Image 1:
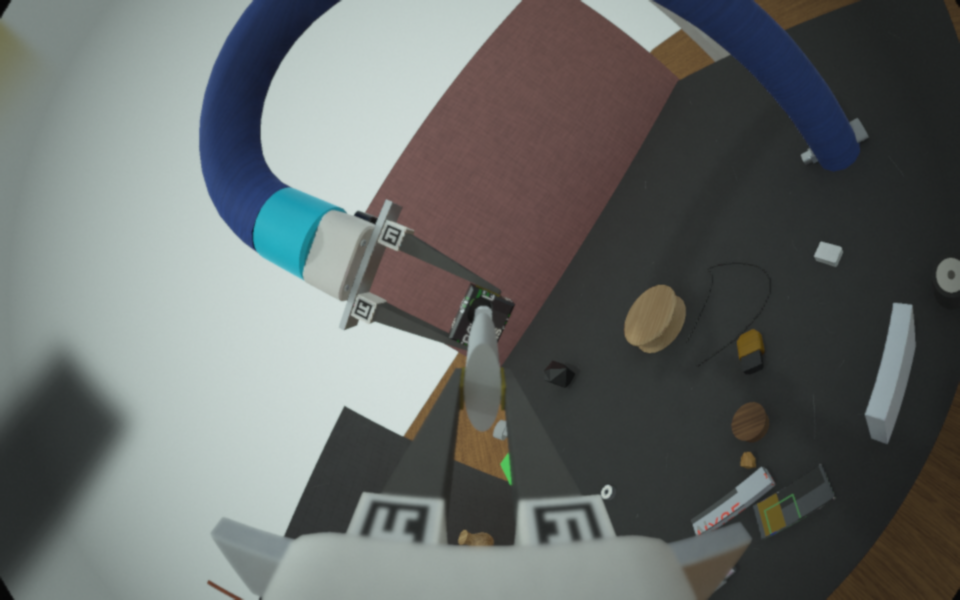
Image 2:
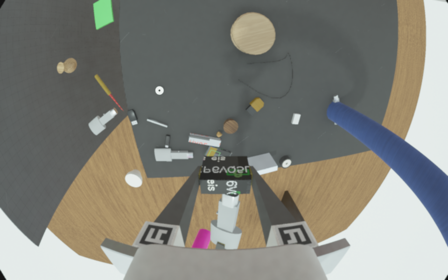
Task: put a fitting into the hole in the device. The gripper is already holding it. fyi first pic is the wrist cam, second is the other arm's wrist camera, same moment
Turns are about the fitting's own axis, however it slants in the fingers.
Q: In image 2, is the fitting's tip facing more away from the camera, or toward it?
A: Toward
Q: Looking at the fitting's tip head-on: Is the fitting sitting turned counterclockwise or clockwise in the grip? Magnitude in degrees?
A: 0°
